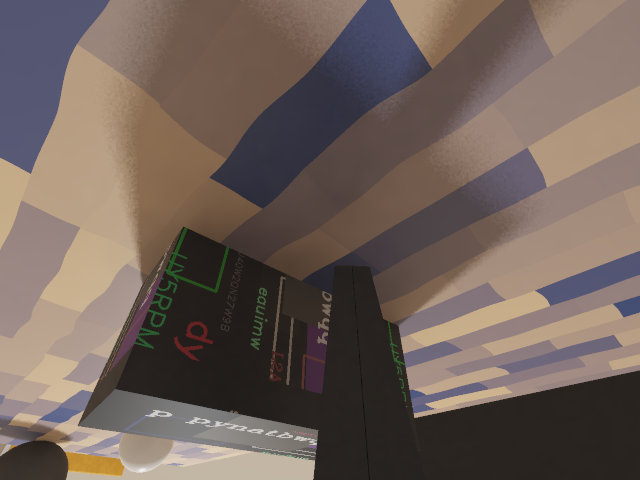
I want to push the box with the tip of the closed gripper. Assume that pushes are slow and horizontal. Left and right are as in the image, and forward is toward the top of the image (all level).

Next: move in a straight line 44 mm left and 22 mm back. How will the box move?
It slides, and turns counterclockwise by about 20° (seen from above).

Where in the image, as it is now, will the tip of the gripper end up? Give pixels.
[221, 308]

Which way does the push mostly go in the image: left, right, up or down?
left

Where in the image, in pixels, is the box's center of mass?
[275, 364]

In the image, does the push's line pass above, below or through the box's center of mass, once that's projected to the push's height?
Above it
